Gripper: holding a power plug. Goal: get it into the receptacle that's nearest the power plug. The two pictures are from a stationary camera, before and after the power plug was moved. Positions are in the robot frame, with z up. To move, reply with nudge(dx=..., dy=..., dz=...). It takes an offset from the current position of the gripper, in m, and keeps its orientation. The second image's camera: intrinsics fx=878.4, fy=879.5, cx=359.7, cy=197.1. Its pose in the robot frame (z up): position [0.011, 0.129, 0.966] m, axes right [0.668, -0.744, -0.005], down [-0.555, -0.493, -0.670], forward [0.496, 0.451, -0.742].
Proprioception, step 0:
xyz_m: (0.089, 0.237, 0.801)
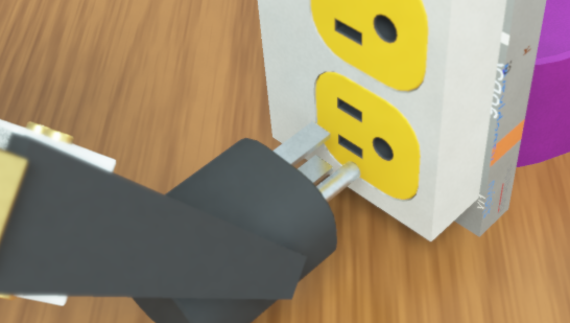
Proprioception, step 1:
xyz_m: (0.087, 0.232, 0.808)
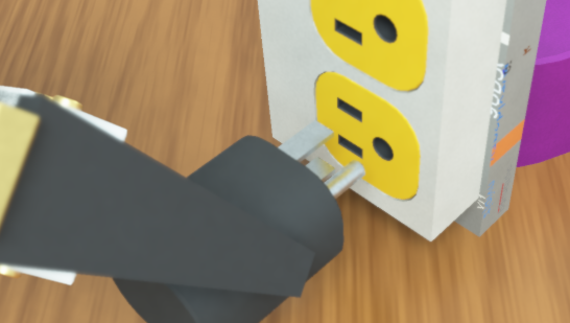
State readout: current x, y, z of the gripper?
(0.087, 0.232, 0.808)

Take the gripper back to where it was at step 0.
nudge(dx=0.002, dy=0.005, dz=-0.007)

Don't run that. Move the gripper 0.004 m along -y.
nudge(dx=0.000, dy=-0.004, dz=0.000)
